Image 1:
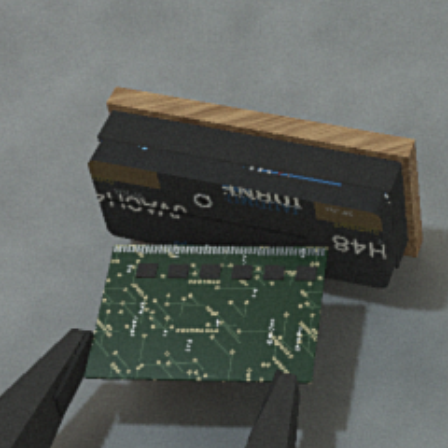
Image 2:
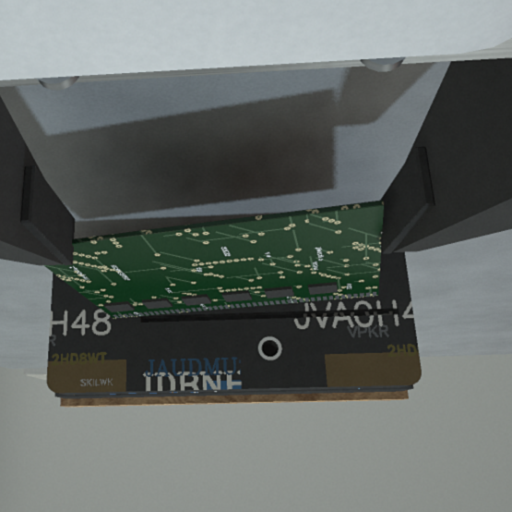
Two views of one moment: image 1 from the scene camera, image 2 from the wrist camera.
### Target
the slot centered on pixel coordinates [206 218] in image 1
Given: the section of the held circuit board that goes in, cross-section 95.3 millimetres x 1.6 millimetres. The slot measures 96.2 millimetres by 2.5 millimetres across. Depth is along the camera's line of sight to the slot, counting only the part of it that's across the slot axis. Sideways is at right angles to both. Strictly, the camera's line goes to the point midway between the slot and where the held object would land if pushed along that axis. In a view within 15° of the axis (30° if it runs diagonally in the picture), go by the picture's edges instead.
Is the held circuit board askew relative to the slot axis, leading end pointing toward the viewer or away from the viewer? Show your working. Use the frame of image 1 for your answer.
If it were straight, the held circuit board would be seen about 57° from end-on
It's seen about 60° from end-on
Its rear end leans 60 - 57 = 3° away from the viewer, so its leading end points toward the viewer
=> Toward
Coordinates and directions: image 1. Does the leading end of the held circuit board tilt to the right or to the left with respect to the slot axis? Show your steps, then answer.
Leading end at x=220, y=246
50 mm back along its center line: x=203, y=349
If it were straight, that would be at x=177, y=339
The difference has a component of 28.1 px to the right
At about 2.39 px/mm, that's 28.1 / 2.39 = 11.8 mm
Its rear end leans asin(11.8 / 50) = 14° that way, so its leading end points to the left
=> Left
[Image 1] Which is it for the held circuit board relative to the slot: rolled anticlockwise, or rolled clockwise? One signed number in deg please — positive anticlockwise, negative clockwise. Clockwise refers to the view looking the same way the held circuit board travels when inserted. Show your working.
Across its leading end, its midline runs from x=119, y=245 to x=322, y=248
Matched to the slot, that would run from x=119, y=245 to x=322, y=248
So it's rolled about 0°
=> 0
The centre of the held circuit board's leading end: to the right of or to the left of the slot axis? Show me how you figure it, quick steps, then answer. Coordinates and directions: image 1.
Leading end at x=220, y=246, slot at x=206, y=218
Gap along the axis ≈ 12.5 mm
Pushed straight in, it lands at x=231, y=225
Its miss has a component of 24.6 px to the right
Scale that way ≈ 2.25 px/mm
Offset = 24.6 / 2.25 = 10.9 mm
=> Right
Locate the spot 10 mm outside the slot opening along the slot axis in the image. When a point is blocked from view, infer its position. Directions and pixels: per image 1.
x=198, y=235
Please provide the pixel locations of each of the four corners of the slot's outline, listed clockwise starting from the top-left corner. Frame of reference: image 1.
x=110, y=198, x=305, y=235, x=305, y=239, x=111, y=201
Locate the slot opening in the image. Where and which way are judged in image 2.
x=268, y=315
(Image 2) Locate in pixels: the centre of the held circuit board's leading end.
x=237, y=305
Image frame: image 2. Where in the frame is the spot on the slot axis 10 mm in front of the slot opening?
x=269, y=310
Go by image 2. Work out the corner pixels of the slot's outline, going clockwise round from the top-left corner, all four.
x=144, y=315, x=394, y=308, x=395, y=314, x=144, y=322
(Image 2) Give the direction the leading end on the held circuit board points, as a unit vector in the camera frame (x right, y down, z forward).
[0.27, 0.41, 0.87]
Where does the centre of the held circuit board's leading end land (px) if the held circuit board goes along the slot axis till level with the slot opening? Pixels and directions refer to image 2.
x=237, y=312
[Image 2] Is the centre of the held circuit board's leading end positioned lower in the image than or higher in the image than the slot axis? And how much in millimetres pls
Higher, 1.2 mm
